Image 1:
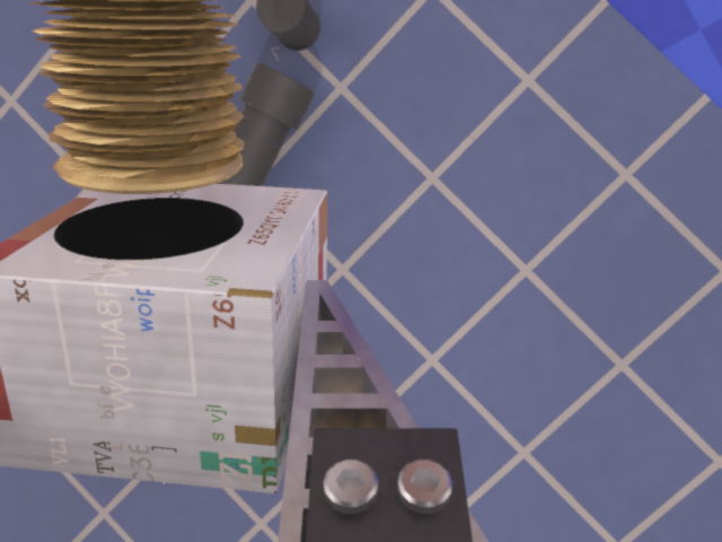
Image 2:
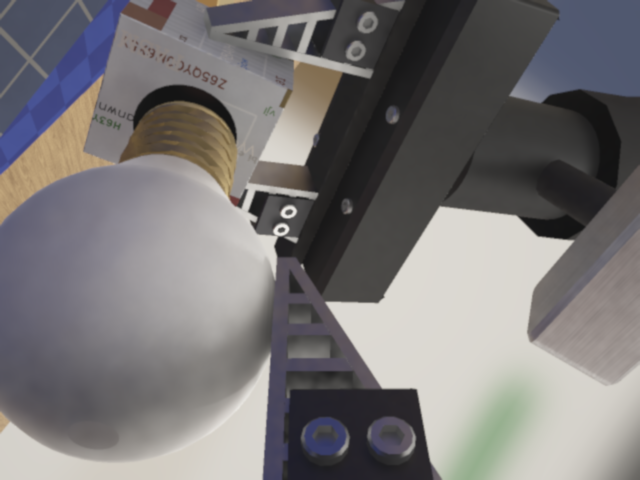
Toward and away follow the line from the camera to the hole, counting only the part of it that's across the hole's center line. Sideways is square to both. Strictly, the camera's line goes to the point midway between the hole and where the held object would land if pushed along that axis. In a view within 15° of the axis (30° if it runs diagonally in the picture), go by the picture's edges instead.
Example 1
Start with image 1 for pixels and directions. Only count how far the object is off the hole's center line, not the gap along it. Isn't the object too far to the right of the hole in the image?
Yes
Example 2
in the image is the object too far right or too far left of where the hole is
too far right
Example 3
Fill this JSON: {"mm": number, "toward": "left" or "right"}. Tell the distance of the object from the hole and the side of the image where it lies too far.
{"mm": 1.0, "toward": "right"}
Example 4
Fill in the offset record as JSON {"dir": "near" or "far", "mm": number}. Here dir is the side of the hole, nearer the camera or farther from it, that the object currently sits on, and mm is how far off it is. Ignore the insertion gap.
{"dir": "near", "mm": 1.8}
